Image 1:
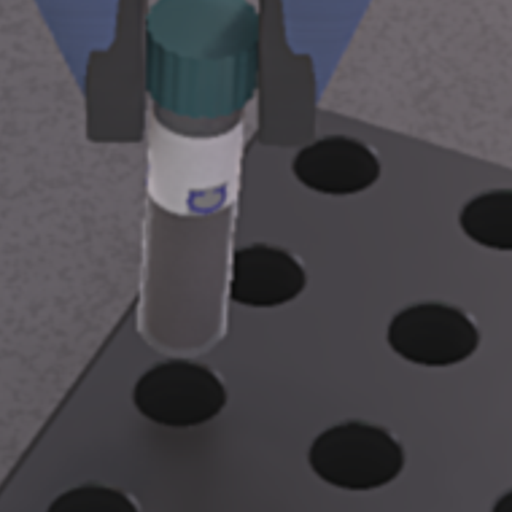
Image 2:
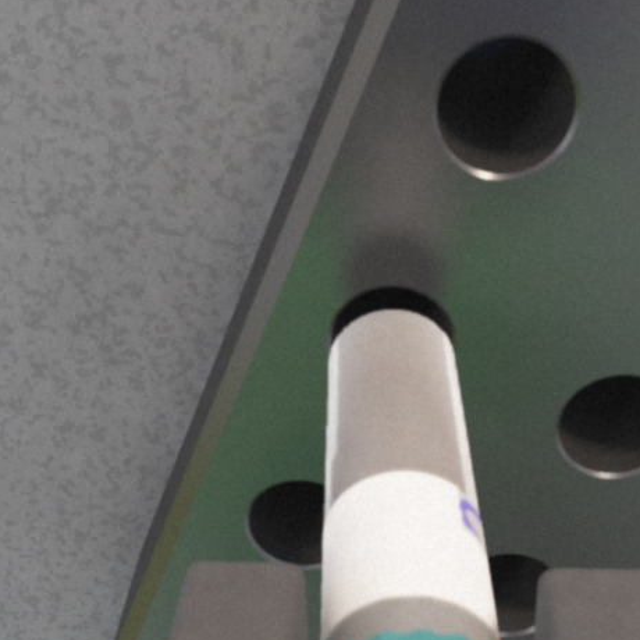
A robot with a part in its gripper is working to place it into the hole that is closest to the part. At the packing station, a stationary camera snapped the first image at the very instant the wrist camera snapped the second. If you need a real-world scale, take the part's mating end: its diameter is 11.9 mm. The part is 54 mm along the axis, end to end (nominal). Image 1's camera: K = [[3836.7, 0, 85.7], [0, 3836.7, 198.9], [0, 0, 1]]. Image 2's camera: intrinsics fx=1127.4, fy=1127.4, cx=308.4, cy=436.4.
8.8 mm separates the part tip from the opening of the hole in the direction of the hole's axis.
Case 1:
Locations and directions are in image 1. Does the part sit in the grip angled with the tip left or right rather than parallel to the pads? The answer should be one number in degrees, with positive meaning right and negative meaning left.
-3
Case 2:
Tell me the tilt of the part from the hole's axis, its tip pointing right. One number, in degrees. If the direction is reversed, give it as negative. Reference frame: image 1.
-2
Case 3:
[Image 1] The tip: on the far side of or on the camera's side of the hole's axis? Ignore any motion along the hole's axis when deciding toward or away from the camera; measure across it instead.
Far side
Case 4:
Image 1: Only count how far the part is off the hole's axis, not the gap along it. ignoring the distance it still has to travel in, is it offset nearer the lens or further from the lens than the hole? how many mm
further from the lens, 3 mm
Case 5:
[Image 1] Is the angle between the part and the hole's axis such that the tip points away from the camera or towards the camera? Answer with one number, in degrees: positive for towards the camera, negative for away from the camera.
0
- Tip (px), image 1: [181, 330]
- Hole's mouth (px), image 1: [179, 392]
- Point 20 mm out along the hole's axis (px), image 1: [181, 285]
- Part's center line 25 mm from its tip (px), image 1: [191, 193]
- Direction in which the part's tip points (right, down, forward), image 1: [-0.04, 0.74, 0.67]
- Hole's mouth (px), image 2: [391, 343]
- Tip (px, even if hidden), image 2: [391, 360]
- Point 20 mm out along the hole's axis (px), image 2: [389, 453]
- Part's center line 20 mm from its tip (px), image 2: [399, 485]
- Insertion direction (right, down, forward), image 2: [0.07, -0.56, 0.83]
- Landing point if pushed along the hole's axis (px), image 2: [391, 317]
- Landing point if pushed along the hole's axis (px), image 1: [180, 376]
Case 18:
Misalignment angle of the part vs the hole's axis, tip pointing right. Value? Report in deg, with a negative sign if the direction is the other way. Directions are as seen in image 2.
-2
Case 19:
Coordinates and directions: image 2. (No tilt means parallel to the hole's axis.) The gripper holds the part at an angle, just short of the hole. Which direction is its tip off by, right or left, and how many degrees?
Left, 2 degrees
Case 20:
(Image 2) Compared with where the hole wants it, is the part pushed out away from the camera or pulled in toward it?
Pulled in
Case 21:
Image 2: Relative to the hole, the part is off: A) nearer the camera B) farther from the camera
A
